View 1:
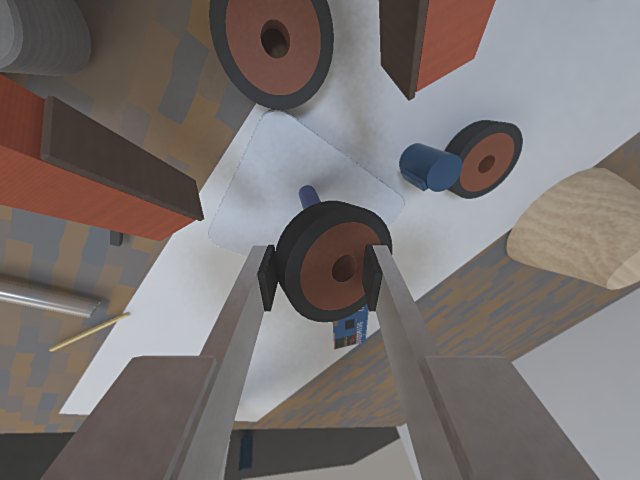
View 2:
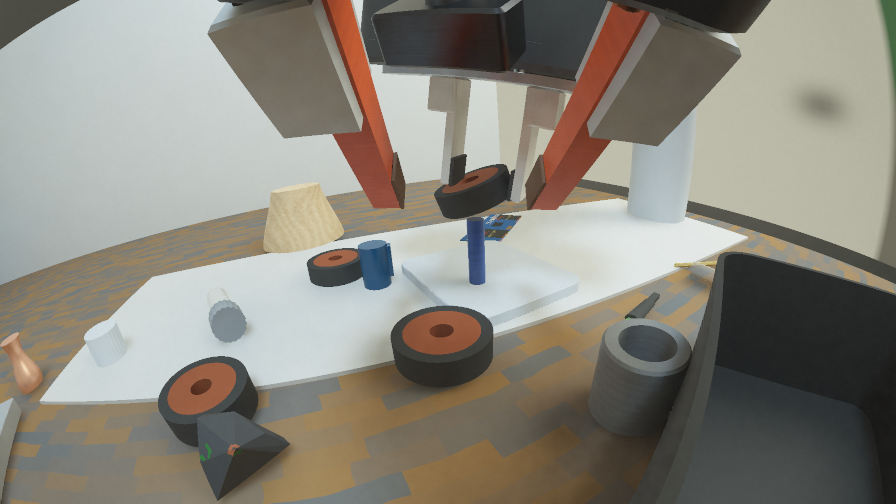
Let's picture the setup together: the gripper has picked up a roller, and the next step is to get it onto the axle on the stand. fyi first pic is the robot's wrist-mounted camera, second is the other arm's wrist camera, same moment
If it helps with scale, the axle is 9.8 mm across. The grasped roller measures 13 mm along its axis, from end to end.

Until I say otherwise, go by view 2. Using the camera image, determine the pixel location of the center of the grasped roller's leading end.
[478, 200]
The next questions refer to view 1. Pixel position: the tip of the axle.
[321, 228]
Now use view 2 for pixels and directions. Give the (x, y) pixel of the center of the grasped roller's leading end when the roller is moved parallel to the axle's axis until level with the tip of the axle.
[479, 216]
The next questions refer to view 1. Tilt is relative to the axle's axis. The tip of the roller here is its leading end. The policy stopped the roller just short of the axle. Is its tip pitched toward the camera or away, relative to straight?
Its tip is pitched away from the camera.
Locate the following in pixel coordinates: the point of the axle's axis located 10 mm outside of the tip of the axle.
[327, 242]
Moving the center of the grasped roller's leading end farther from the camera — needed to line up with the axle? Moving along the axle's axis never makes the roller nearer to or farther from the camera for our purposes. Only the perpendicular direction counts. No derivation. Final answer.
No
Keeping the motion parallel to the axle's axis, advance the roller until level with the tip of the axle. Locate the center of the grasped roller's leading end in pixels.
[322, 242]
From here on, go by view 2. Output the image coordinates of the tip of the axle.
[475, 219]
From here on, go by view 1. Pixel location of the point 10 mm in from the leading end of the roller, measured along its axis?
[339, 264]
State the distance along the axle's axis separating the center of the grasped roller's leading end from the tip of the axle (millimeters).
9
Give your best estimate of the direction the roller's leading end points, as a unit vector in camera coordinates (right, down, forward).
[-0.44, -0.31, 0.84]
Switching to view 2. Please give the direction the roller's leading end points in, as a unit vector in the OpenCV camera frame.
[0.39, 0.84, 0.38]
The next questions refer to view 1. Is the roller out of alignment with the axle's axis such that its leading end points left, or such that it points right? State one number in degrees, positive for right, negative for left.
-18
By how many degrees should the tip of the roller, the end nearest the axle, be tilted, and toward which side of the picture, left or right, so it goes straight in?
18° to the right
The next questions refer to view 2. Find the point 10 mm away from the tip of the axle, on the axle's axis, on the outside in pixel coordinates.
[474, 201]
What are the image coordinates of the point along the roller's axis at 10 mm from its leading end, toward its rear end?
[472, 185]
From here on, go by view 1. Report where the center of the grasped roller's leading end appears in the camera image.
[326, 254]
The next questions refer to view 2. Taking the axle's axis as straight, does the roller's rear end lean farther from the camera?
No
